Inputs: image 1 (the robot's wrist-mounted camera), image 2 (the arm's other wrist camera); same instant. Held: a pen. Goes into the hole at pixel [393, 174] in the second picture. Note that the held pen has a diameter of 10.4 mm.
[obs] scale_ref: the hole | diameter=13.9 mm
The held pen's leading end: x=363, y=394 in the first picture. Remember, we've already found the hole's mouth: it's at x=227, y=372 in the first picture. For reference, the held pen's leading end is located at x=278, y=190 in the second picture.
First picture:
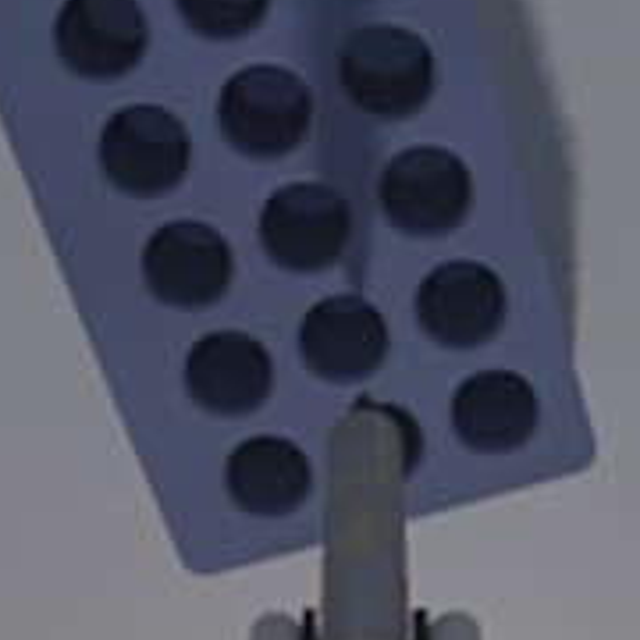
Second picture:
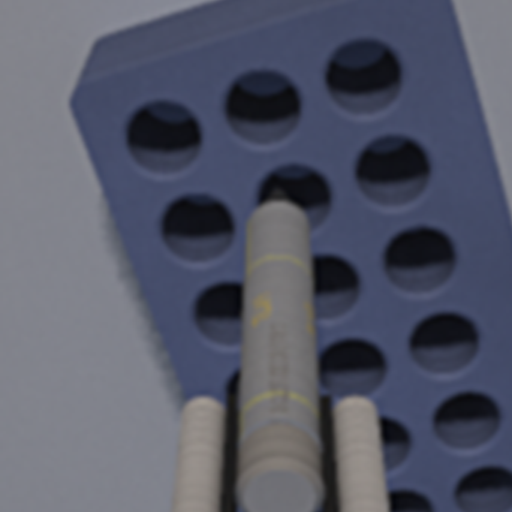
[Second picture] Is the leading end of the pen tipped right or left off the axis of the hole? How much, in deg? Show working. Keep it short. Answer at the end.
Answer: Leading end at x=278, y=190
50 mm back along its center line: x=278, y=326
If it were straight, that would be at x=278, y=326
The difference has a component of 0.1 px left
At about 6.95 px/mm, that's 0.1 / 6.95 = 0.0 mm
Its back end leans asin(0.0 / 50) = 0° that way
Answer: 0 deg
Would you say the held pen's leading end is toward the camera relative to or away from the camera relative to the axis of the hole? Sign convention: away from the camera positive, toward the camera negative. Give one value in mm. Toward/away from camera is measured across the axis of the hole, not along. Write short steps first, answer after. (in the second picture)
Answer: The second picture: leading end at x=278, y=190, hole at x=393, y=174
The first picture: leading end at x=363, y=394, hole at x=227, y=372
Let g be the gap along the axis, d the offset away from the second picture's camera, and s the offset to the right in the second picture
s ≈ -21.0 mm
In the second picture it looks -1.5 mm out along the axis: 0.39 g + 0.92 d + 0.1 s = -1.5
In the first picture it looks -0.6 mm out along the axis: 0.4 g - 0.87 d + 0.29 s = -0.6
Solving: g = 7.9 mm, d = -2.7 mm
Answer: -2.7
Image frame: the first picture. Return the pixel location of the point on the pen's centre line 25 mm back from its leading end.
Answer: x=364, y=468
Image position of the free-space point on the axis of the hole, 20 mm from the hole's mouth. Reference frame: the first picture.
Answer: x=217, y=426
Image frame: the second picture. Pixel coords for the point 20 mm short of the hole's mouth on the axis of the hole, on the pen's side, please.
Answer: x=403, y=219
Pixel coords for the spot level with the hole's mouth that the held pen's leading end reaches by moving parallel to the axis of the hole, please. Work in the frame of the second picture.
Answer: x=277, y=173
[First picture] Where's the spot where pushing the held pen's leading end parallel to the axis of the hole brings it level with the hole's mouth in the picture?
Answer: x=363, y=373
